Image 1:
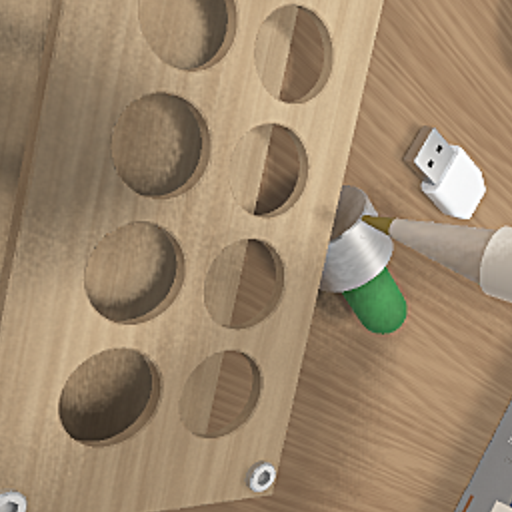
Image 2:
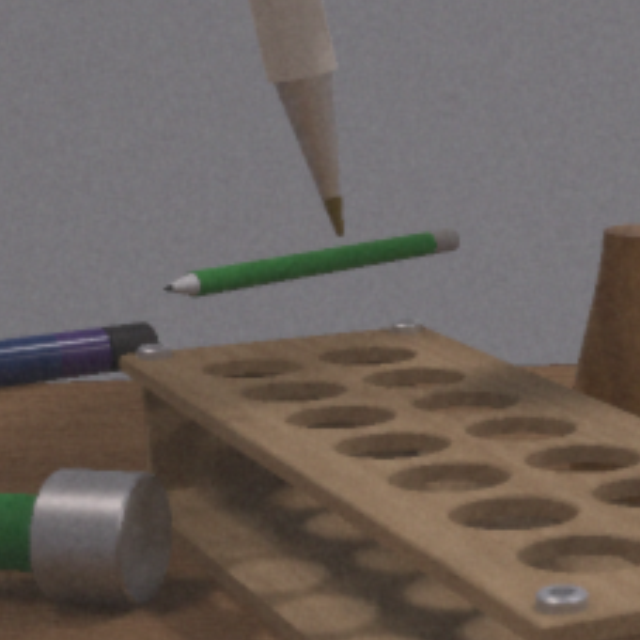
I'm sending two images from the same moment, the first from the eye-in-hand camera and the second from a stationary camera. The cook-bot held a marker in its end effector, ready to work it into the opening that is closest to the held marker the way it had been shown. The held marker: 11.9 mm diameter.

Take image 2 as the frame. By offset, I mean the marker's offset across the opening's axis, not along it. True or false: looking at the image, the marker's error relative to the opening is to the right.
True
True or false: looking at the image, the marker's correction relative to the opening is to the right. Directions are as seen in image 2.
False
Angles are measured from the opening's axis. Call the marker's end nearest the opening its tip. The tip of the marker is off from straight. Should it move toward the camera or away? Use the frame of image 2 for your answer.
toward
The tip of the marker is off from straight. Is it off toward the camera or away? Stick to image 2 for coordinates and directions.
away
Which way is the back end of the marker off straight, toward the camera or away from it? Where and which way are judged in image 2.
Toward the camera, by 2°.
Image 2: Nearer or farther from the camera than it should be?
farther
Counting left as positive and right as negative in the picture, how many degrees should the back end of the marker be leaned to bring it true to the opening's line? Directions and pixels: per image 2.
-11°
